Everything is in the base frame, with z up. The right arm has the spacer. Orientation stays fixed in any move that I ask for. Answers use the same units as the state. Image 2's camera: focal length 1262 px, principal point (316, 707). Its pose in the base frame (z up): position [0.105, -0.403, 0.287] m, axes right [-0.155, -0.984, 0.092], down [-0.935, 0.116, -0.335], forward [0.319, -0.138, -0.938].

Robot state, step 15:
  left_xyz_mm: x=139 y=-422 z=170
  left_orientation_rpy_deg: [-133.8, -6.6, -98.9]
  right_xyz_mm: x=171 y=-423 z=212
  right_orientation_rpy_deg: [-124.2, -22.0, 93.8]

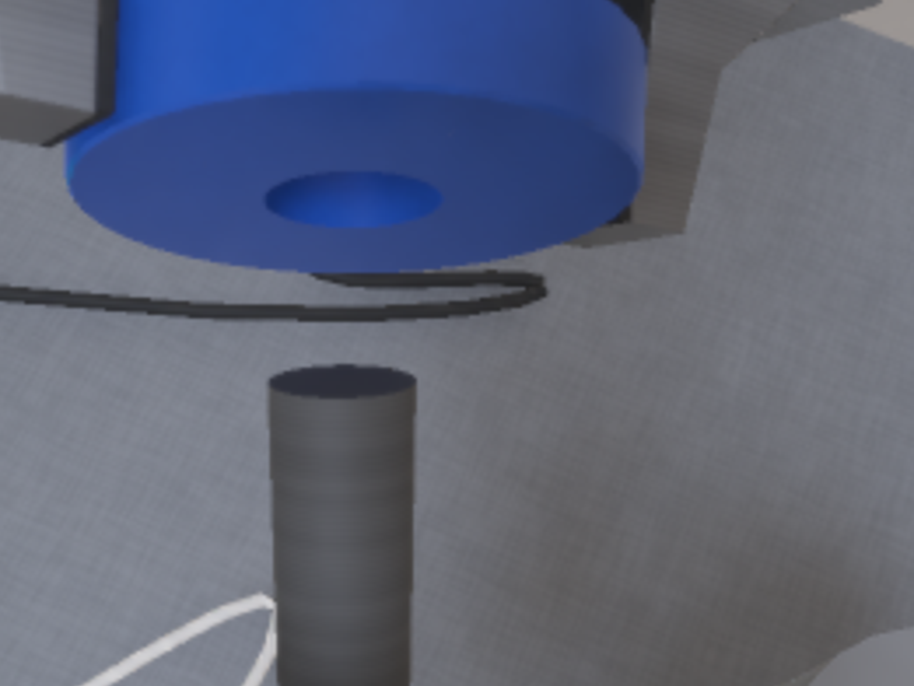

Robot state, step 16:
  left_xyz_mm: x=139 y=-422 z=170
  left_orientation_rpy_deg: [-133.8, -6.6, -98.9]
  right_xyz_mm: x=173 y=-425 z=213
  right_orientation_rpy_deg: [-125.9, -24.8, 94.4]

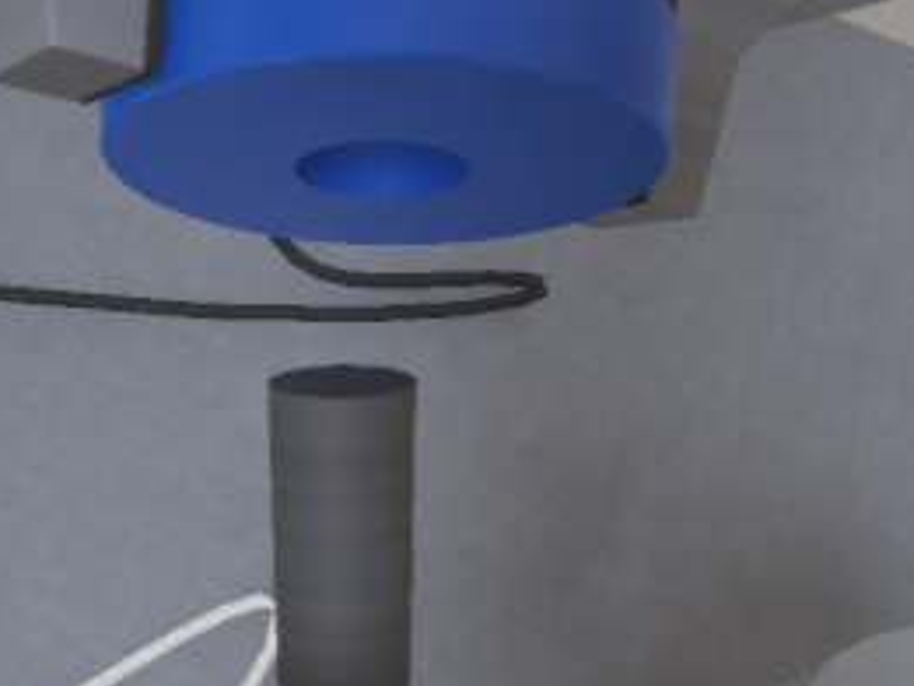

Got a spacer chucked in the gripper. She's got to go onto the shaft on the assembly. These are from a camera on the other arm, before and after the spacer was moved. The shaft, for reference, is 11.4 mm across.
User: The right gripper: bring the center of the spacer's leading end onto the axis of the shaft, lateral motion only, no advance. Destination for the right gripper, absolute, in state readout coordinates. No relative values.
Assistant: x=170 y=-421 z=216
